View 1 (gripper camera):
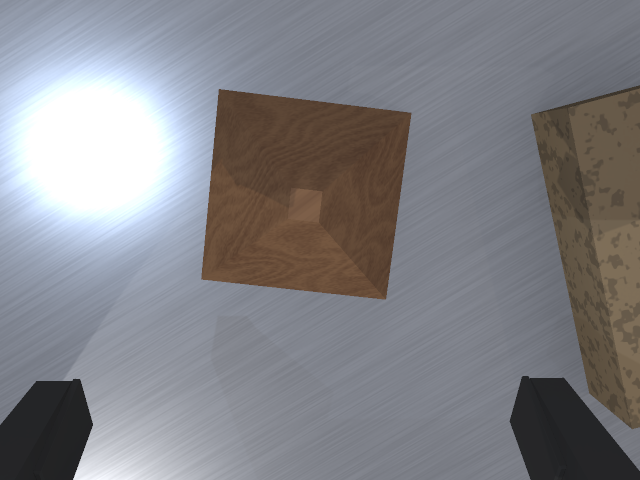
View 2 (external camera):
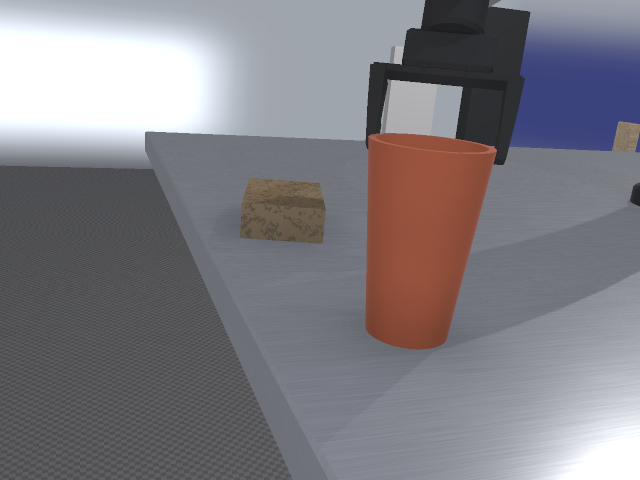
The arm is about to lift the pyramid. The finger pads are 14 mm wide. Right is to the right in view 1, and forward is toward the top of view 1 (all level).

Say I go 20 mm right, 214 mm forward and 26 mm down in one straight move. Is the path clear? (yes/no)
no
